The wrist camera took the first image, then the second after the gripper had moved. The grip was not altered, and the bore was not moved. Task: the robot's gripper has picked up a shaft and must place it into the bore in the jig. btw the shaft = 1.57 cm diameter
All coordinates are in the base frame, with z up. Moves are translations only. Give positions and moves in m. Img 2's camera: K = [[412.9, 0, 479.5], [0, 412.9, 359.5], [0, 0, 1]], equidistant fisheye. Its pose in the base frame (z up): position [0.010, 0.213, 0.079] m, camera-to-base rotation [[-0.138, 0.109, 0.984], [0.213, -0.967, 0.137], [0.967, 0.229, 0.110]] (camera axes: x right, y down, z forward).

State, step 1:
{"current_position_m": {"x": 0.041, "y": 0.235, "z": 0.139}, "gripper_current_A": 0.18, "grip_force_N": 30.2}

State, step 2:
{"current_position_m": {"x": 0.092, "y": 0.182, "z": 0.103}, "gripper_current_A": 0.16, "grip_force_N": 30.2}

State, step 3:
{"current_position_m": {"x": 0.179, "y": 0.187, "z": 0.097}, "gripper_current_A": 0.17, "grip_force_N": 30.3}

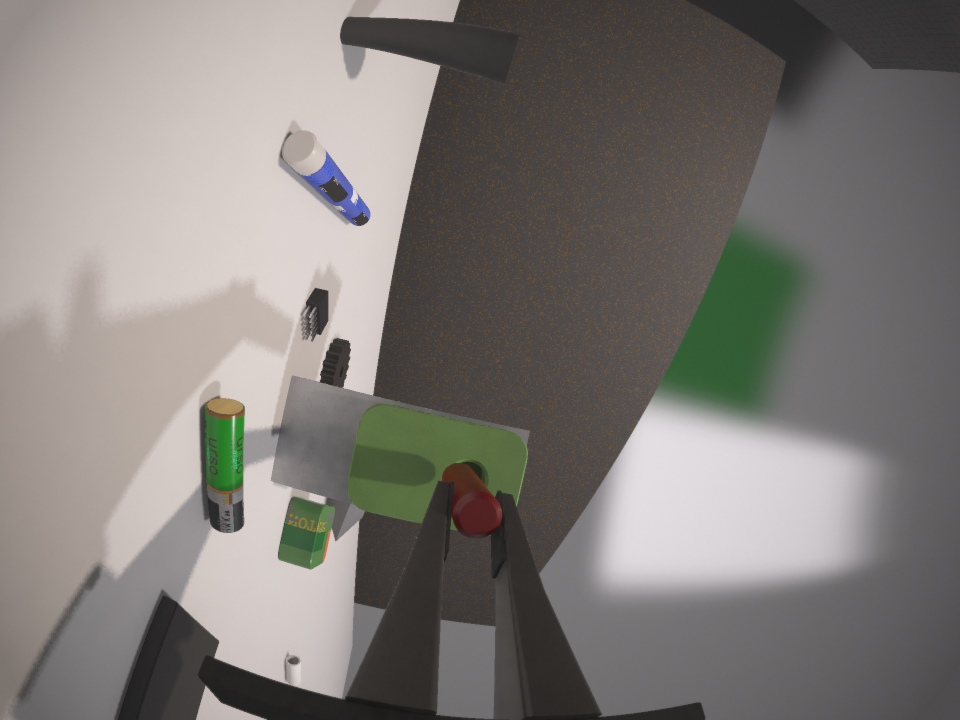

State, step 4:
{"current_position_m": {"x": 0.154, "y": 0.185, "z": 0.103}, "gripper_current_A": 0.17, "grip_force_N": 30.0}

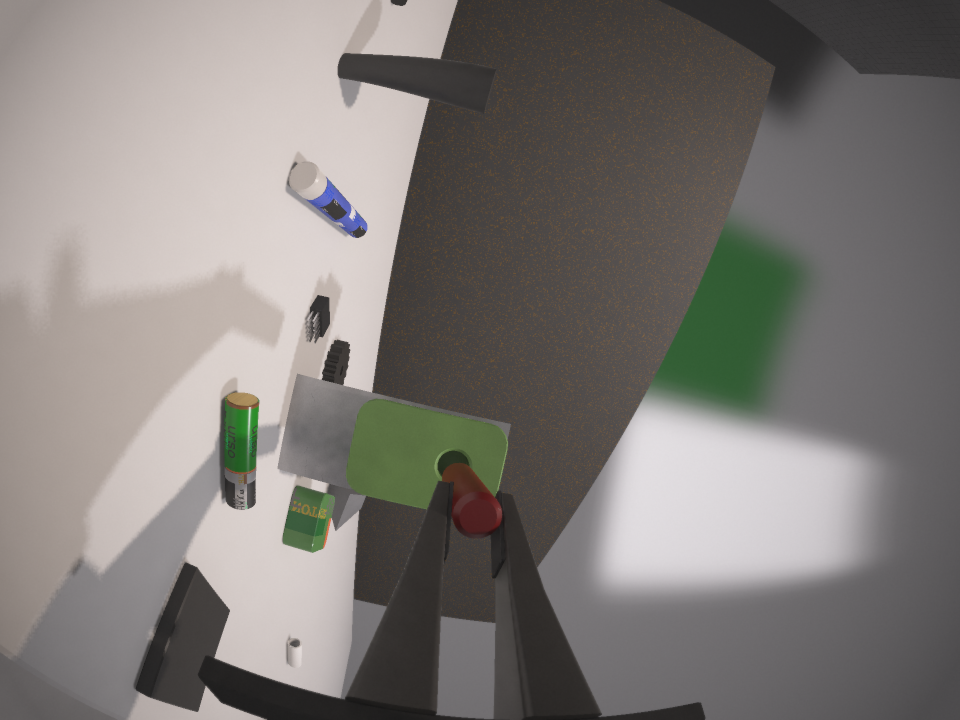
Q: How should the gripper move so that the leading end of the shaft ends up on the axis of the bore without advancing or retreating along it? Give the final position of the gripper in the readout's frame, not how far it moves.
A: {"x": 0.154, "y": 0.186, "z": 0.103}
